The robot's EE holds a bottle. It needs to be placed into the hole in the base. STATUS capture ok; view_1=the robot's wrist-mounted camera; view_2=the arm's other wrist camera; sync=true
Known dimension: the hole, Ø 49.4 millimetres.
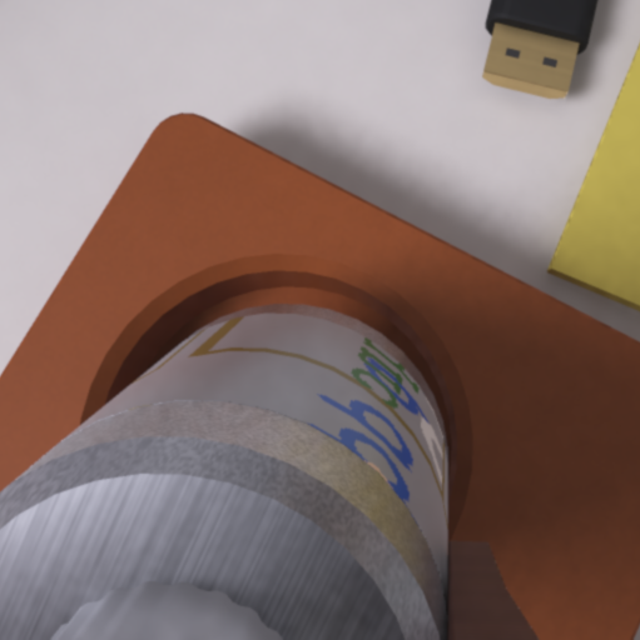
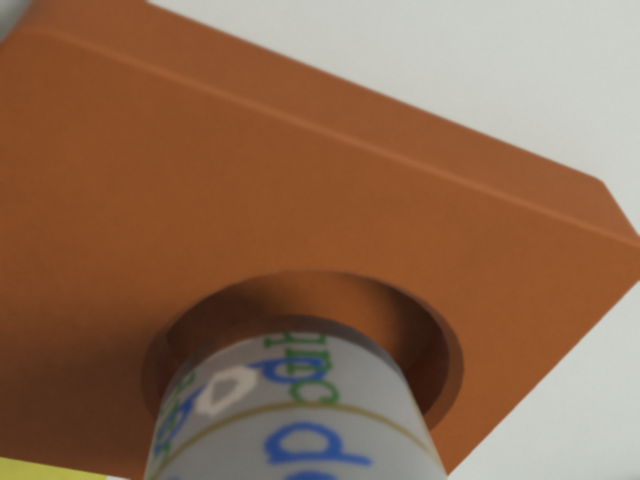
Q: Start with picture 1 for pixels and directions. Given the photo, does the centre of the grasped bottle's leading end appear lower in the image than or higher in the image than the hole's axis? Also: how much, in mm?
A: 1 mm lower

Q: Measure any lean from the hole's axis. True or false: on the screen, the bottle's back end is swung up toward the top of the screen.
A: False

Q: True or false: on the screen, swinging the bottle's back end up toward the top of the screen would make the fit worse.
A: False

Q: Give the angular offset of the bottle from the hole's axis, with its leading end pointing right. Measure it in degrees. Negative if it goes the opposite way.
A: +4

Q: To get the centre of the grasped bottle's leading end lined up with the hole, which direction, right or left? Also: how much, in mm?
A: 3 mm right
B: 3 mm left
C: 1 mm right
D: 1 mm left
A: B
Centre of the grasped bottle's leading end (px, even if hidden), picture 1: [293, 452]
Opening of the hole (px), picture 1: [277, 445]
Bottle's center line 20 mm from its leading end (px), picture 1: [263, 515]
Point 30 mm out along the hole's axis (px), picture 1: [245, 436]
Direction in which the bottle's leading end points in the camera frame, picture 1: [0.02, -0.16, 0.99]
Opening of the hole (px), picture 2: [304, 388]
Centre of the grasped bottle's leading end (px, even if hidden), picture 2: [287, 424]
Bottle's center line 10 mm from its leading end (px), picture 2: [291, 463]
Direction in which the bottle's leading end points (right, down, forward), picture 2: [-0.10, -0.31, 0.94]
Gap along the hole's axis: 7 mm
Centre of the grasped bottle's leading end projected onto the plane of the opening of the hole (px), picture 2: [286, 385]
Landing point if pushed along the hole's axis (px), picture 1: [298, 453]
